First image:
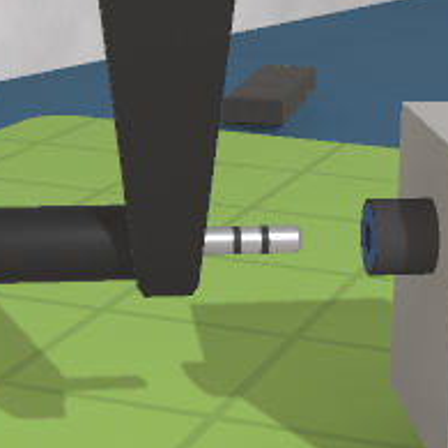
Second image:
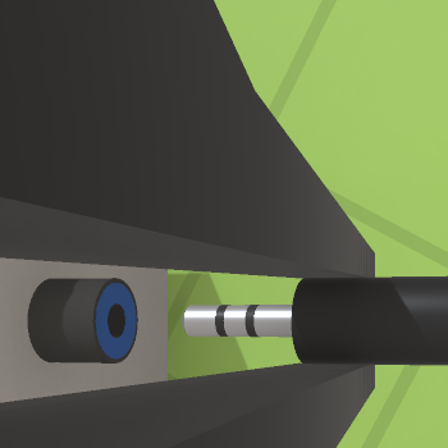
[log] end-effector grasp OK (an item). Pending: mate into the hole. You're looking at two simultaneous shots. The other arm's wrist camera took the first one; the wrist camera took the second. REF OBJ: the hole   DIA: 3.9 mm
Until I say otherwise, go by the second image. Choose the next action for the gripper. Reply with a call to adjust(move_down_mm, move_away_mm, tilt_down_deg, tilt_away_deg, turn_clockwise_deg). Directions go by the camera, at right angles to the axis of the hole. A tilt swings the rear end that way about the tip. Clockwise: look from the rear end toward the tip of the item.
adjust(0.0, 0.0, 0, 0, 0)
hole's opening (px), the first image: (368, 237)
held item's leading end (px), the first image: (300, 238)
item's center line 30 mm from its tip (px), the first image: (58, 244)
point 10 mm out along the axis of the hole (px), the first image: (290, 239)
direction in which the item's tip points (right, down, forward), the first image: [0.98, -0.03, 0.19]
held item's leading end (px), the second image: (186, 320)
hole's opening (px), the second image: (116, 320)
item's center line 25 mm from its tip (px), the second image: (405, 320)
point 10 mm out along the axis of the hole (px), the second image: (197, 321)
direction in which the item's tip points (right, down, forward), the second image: [-0.97, 0.00, 0.23]
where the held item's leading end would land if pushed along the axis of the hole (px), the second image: (116, 320)
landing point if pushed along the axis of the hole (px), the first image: (368, 237)
